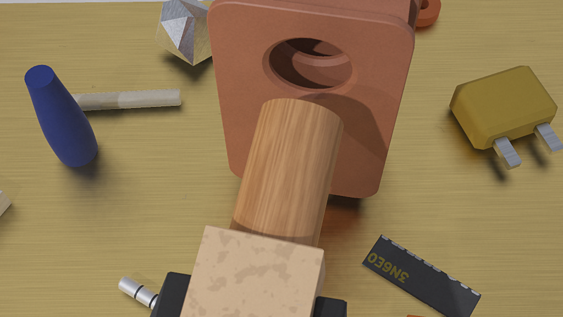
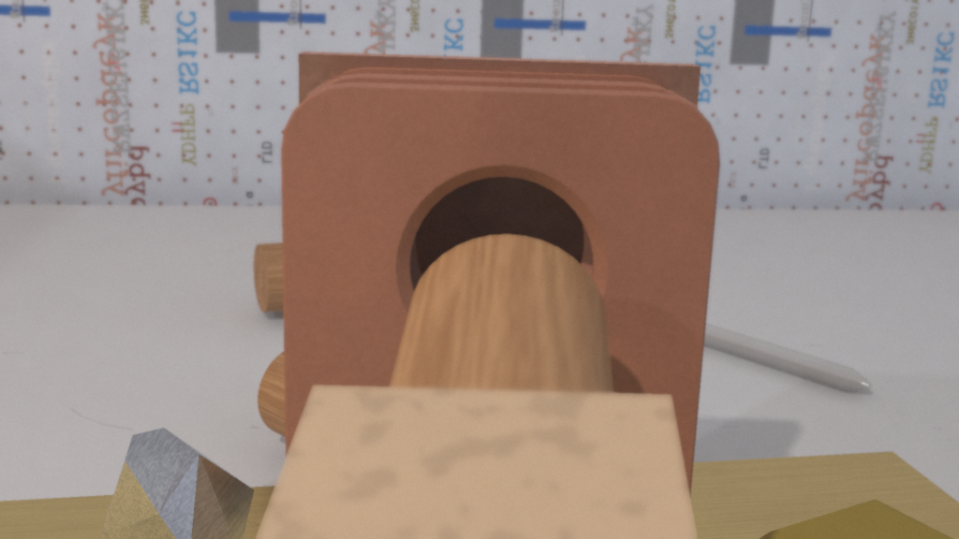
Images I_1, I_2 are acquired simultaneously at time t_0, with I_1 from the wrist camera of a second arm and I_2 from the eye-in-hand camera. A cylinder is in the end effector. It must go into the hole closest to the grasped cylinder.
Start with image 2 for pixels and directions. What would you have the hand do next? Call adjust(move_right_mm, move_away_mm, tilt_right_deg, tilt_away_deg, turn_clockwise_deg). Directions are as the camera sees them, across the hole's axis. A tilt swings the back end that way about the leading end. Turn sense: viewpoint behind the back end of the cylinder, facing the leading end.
adjust(-0.1, -3.2, 4, -10, 0)

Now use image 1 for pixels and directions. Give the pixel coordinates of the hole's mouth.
(309, 70)

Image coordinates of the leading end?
(302, 118)

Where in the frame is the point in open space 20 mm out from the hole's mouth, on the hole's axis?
(299, 119)

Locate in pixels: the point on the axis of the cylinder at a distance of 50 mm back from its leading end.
(265, 267)

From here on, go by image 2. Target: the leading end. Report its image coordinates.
(507, 324)

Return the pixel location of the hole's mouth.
(501, 270)

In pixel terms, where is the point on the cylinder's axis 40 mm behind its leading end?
(493, 503)

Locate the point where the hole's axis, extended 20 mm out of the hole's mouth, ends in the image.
(505, 308)

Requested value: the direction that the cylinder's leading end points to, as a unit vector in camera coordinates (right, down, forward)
[0.06, -0.43, 0.90]

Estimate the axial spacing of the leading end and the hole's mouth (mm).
17.3 mm

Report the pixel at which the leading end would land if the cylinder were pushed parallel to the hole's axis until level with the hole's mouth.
(504, 290)

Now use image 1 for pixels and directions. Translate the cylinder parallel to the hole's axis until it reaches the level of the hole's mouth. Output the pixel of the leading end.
(310, 76)

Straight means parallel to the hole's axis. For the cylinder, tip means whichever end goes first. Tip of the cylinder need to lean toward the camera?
No
